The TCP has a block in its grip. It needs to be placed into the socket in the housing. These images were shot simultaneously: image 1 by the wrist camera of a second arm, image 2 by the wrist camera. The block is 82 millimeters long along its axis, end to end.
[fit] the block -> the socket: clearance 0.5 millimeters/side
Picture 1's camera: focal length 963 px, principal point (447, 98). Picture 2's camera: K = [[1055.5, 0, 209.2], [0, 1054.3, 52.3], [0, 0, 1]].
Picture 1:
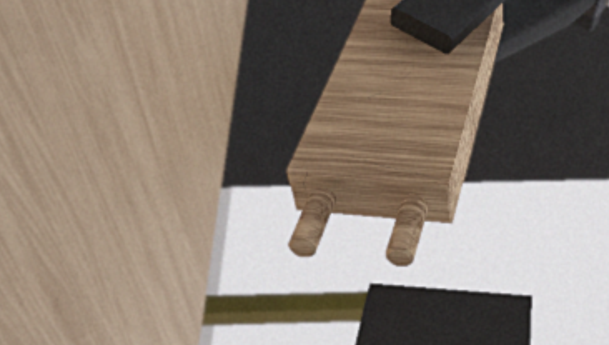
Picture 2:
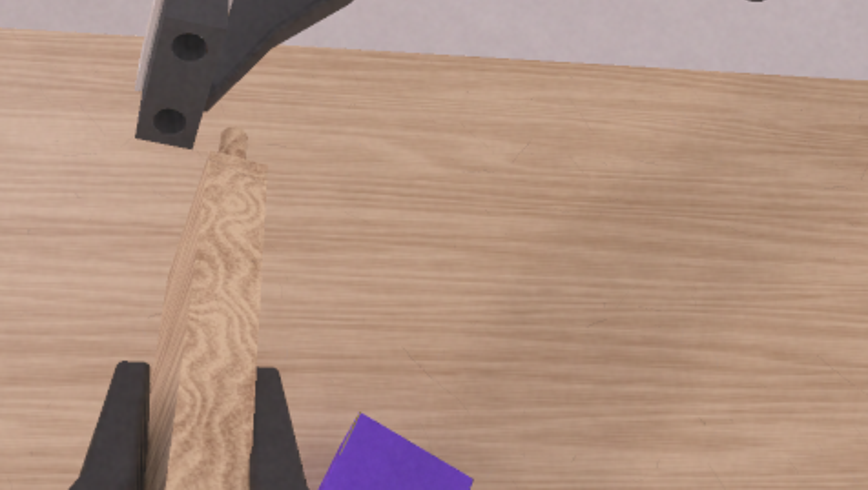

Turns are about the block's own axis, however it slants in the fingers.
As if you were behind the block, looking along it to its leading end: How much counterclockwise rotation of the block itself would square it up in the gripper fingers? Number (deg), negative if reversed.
12.8
